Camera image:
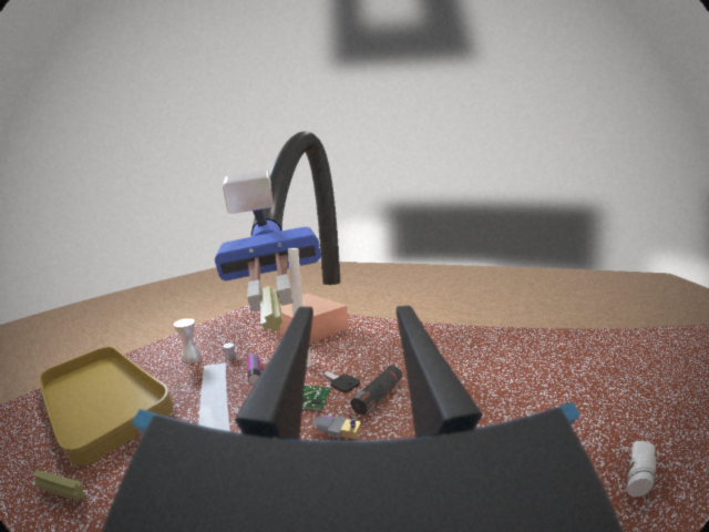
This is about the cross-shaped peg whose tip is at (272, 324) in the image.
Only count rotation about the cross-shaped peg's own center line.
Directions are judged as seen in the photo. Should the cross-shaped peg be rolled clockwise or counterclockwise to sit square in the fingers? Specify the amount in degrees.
12° clockwise
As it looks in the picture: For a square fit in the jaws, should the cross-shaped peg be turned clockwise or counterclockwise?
Clockwise
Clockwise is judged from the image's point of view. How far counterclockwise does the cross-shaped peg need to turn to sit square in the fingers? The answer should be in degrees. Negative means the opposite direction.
-12
